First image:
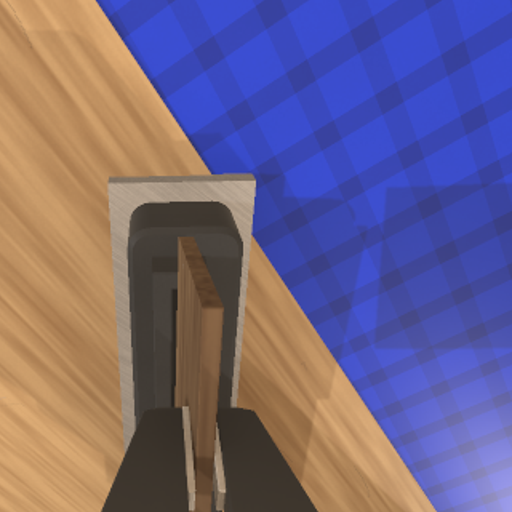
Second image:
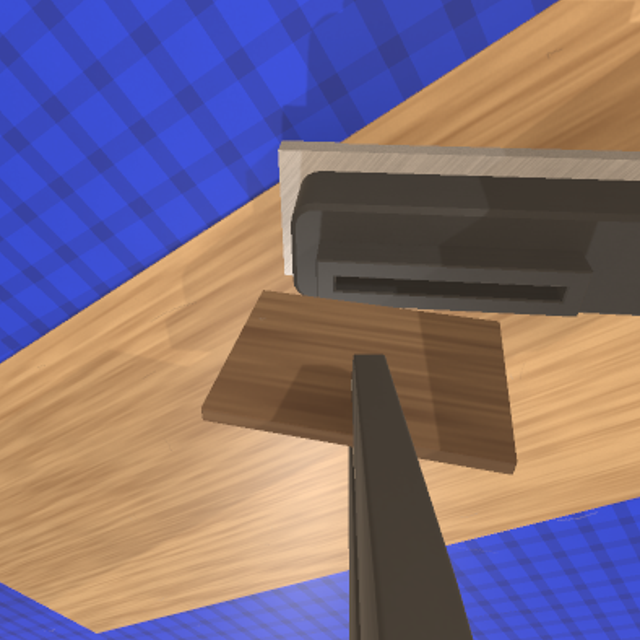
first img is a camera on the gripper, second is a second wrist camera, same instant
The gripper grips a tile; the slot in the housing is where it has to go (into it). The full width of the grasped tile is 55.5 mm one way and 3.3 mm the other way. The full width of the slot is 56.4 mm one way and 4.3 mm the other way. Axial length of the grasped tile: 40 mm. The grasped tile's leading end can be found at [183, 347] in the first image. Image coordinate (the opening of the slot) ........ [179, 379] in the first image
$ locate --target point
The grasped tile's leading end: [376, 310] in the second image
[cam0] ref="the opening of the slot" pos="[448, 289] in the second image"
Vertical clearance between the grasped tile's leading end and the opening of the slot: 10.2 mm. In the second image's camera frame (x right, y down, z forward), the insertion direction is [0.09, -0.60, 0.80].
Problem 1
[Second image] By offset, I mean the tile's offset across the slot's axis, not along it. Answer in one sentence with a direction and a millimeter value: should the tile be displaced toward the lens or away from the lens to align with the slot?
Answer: It should be displaced 3 mm away from the lens.
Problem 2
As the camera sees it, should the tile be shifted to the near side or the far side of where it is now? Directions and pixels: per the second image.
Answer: the far side
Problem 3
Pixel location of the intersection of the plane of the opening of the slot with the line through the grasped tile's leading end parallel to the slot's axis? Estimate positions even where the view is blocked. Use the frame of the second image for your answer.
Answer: [376, 285]
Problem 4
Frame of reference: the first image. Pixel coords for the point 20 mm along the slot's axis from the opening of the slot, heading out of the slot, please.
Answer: [183, 429]
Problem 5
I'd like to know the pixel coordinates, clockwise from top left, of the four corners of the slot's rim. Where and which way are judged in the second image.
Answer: [335, 277], [567, 288], [562, 302], [334, 290]
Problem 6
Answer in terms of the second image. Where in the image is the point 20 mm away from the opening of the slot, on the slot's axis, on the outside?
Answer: [457, 343]
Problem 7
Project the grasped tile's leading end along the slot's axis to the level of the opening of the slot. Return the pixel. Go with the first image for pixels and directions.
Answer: [180, 325]
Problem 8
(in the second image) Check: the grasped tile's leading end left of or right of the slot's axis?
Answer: left
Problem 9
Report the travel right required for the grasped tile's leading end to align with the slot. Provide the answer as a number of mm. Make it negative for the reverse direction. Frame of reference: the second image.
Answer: +17
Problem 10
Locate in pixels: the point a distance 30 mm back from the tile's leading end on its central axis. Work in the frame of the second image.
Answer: [358, 400]
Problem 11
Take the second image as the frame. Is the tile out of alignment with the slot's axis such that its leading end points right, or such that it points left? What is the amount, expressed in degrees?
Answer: right, 6°
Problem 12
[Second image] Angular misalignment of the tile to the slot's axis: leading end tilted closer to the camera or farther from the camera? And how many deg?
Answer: farther, 4°
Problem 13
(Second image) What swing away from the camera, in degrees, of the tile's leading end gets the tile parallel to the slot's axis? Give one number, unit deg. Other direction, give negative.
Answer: -4
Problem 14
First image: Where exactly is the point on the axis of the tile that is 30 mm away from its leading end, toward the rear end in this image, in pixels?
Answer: [198, 420]
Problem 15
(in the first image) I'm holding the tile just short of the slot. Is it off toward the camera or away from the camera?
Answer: It's off toward the camera.
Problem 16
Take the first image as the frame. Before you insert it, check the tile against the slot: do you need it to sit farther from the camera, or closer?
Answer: Farther
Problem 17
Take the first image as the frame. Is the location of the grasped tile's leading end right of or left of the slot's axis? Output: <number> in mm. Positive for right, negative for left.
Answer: +2
